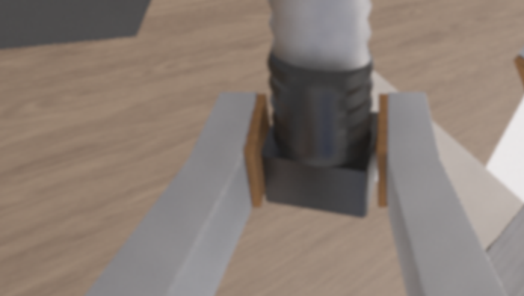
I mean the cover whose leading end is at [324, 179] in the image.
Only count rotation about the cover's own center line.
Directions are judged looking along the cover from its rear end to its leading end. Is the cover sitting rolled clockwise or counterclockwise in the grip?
clockwise
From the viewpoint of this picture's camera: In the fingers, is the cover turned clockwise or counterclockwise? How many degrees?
clockwise, 9°
